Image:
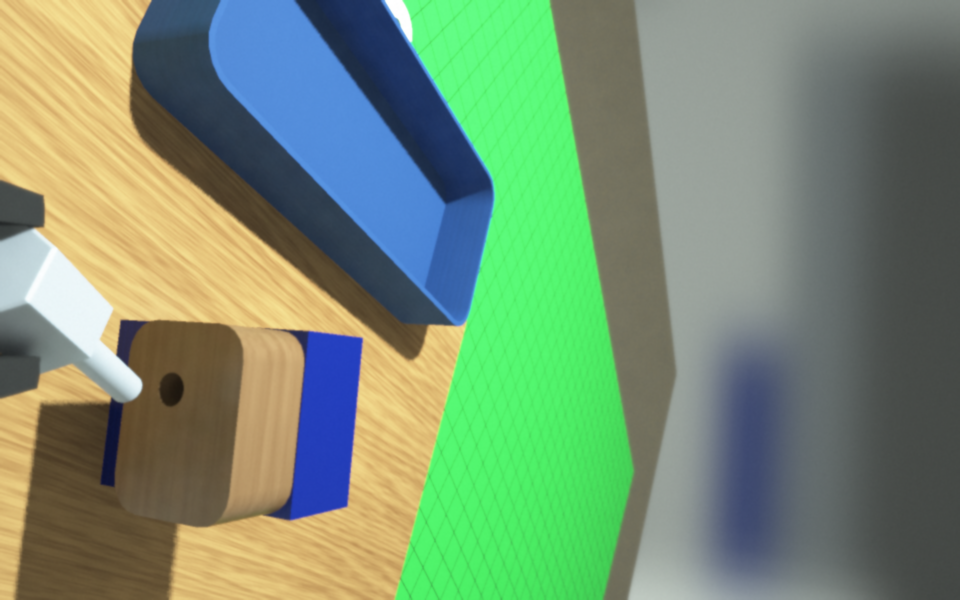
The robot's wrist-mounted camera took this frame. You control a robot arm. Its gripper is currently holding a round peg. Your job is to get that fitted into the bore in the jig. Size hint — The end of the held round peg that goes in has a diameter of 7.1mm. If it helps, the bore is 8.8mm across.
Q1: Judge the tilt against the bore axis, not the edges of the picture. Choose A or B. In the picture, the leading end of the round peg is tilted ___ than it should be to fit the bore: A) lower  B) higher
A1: A
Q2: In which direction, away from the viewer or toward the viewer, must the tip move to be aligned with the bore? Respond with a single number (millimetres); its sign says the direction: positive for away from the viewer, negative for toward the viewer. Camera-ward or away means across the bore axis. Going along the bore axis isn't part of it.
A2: 2
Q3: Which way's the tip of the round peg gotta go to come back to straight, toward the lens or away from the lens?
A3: Toward
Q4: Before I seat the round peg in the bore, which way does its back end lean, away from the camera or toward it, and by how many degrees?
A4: Toward the camera, by 22 degrees.
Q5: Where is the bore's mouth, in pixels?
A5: [171, 389]
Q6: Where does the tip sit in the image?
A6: [126, 388]
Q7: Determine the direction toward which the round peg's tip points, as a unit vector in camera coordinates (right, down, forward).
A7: [0.03, 0.50, 0.87]
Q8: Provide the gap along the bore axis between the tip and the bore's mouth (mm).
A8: 15
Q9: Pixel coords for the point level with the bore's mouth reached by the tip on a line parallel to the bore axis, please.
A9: [176, 388]
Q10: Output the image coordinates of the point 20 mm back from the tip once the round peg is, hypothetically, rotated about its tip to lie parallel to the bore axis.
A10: [47, 387]
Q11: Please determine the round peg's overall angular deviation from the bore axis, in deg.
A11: 31
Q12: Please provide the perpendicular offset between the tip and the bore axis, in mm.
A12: 2
